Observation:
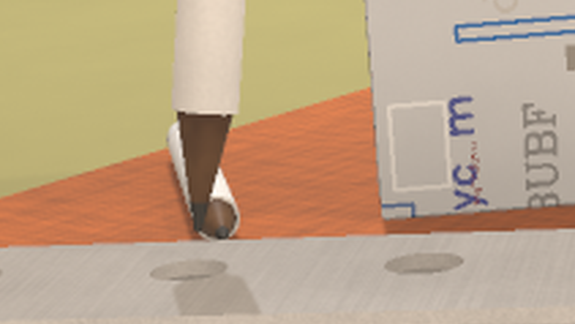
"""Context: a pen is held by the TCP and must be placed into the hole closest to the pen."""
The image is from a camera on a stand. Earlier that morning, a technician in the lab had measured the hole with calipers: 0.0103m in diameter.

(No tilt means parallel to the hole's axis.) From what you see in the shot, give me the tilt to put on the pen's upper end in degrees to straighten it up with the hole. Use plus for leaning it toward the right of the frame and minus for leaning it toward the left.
-9°
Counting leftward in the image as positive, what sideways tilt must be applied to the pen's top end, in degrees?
9°
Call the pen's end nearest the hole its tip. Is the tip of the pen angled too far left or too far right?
Too far left
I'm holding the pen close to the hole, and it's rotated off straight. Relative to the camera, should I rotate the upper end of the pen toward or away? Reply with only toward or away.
toward
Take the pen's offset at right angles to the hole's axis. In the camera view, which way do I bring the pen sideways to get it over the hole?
To the left
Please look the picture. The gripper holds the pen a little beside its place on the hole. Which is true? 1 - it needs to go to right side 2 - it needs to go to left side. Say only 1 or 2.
2
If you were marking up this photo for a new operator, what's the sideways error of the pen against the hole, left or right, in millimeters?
Right, 2 mm
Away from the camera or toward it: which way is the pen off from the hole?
away
